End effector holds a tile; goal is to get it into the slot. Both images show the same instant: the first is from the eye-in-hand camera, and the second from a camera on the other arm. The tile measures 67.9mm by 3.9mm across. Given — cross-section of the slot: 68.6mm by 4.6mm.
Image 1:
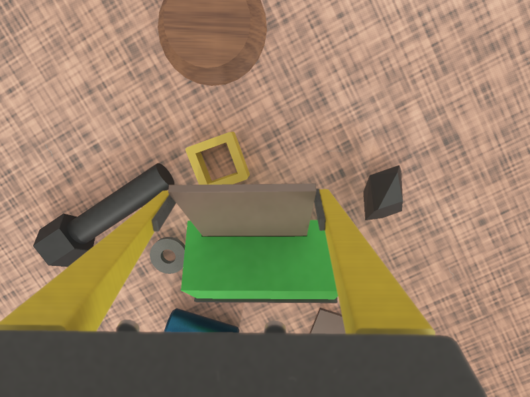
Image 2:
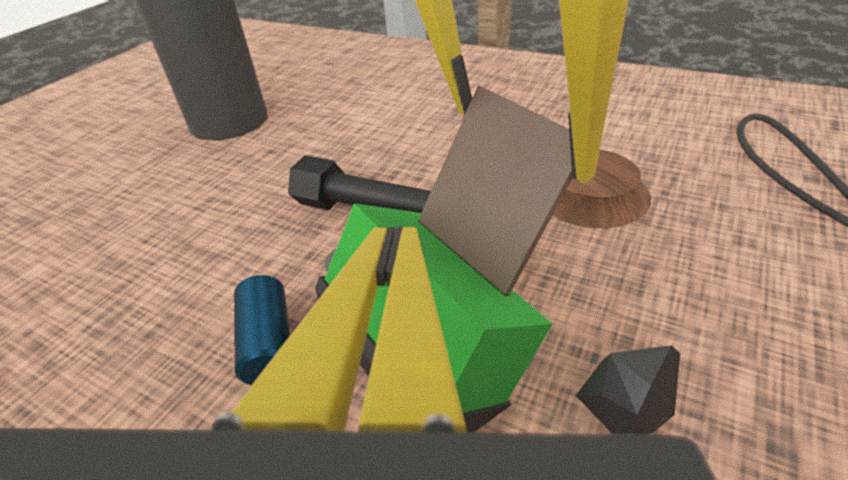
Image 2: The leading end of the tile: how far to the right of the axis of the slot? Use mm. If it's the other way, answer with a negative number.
0.1

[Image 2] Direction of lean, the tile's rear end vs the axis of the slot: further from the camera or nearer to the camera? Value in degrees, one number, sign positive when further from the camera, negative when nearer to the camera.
0

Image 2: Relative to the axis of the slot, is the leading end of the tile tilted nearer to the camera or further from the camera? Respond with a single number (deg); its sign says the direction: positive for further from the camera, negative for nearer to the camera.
0

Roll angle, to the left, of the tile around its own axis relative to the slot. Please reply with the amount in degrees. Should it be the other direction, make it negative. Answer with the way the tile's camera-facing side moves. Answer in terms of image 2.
0
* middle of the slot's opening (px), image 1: [254, 232]
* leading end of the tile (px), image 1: [254, 233]
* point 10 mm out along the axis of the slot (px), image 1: [252, 228]
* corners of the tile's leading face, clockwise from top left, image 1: [203, 230], [306, 229], [306, 235], [202, 236]
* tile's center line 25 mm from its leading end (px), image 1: [251, 221]
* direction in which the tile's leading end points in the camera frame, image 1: [0.05, 0.37, 0.93]
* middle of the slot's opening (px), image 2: [459, 254]
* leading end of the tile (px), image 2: [460, 254]
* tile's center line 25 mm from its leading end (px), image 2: [481, 209]
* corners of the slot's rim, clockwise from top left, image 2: [417, 220], [423, 221], [510, 295], [504, 295]
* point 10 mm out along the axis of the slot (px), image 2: [468, 237]
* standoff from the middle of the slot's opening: 0.2 mm
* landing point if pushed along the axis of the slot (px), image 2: [459, 255]
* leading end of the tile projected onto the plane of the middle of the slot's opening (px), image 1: [254, 233]
